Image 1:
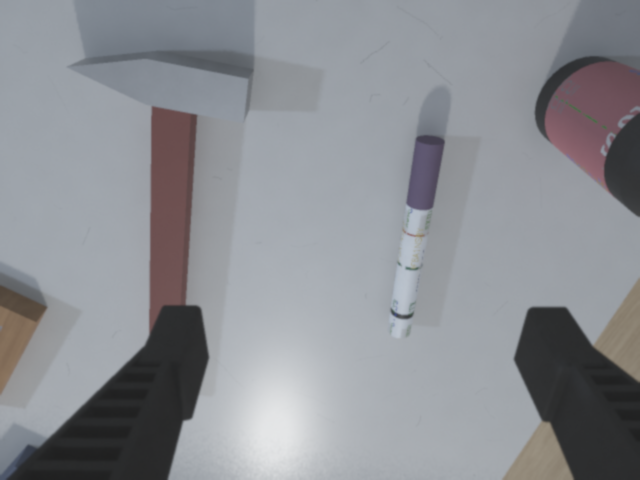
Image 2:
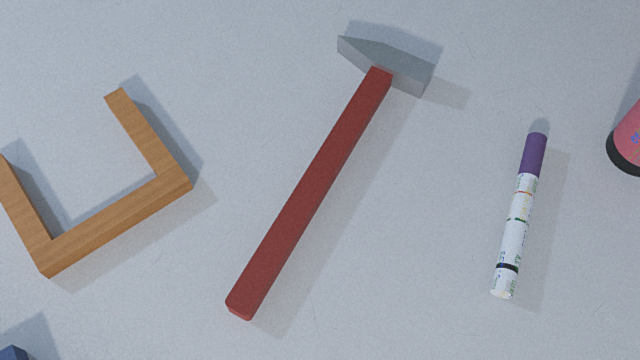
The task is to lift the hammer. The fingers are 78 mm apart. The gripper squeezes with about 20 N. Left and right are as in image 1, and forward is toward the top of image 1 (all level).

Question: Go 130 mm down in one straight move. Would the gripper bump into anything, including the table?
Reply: No.
